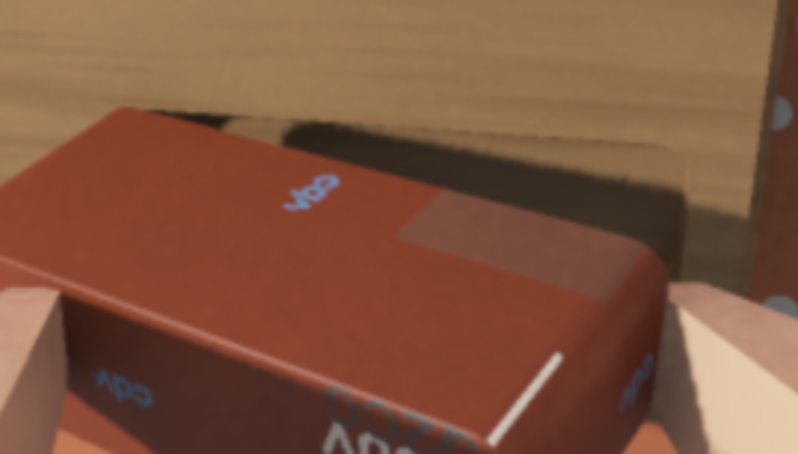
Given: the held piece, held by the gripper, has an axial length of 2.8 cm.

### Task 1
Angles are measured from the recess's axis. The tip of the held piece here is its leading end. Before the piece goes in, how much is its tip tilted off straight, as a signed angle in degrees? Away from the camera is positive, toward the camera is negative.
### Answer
-17°
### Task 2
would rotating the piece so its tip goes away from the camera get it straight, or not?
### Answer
yes
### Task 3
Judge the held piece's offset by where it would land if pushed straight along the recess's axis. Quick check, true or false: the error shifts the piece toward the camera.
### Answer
True
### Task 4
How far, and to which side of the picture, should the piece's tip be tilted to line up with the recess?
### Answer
16° to the left
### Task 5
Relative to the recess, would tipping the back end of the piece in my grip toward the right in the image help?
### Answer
Yes
